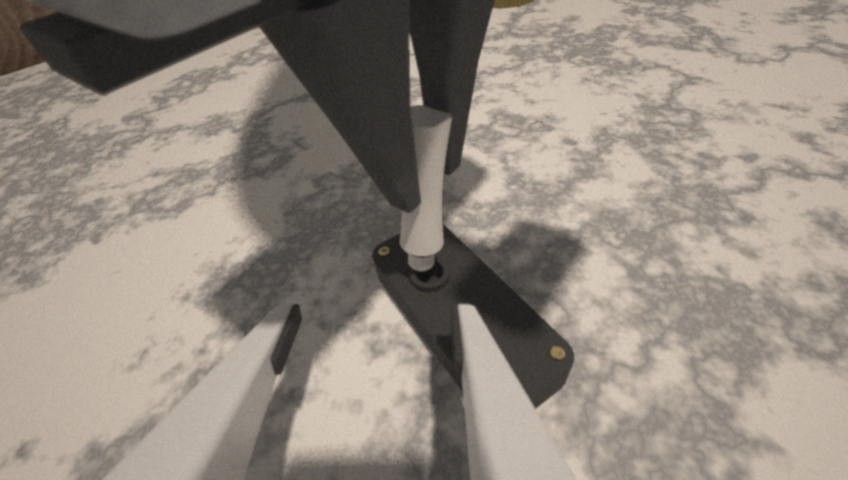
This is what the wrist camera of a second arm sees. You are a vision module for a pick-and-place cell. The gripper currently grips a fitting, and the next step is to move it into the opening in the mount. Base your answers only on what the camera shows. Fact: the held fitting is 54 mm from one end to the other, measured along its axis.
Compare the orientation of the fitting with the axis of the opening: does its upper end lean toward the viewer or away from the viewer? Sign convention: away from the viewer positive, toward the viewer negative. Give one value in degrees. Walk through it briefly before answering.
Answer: If it were straight, the fitting would be seen about 40° from end-on
It's seen about 46° from end-on
Its upper end leans 46 - 40 = 6° away from the viewer, so its lower end points toward the viewer
Final answer: 6
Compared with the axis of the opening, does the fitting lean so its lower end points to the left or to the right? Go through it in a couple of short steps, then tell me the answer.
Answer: Lower end at (421, 262)
50 mm back along its center line: (423, 129)
If it were straight, that would be at (401, 141)
The difference has a component of 24.5 px to the right
At about 3.72 px/mm, that's 24.5 / 3.72 = 6.6 mm
Its upper end leans asin(6.6 / 50) = 8° that way, so its lower end points to the left
Final answer: left
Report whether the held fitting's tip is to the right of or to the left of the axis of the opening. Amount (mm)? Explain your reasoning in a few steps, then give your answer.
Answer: Lower end at (421, 262), opening at (429, 271)
Gap along the axis ≈ 3.2 mm
Pushed straight in, it lands at (422, 267)
Its miss has a component of 6.6 px to the left
Scale that way ≈ 2.78 px/mm
Offset = 6.6 / 2.78 = 2.4 mm
Final answer: left, 2.4 mm
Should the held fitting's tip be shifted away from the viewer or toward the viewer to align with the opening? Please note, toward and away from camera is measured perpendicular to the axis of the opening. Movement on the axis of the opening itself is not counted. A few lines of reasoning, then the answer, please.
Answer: Lower end at (421, 262), opening at (429, 271)
Gap along the axis ≈ 3.2 mm
Pushed straight in, it lands at (422, 267)
Its miss has a component of 4.5 px away from the viewer
Scale that way ≈ 2.17 px/mm
Offset = 4.5 / 2.17 = 2.1 mm
Final answer: toward
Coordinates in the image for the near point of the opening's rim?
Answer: (431, 282)
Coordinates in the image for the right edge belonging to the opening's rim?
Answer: (443, 269)
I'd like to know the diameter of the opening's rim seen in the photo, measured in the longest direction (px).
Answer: 29 px
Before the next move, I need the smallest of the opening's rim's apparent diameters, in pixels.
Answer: 23 px
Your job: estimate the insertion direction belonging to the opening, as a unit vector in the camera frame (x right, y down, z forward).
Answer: [0.10, 0.68, 0.73]
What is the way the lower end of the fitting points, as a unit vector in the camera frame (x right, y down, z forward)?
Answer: [-0.02, 0.76, 0.65]
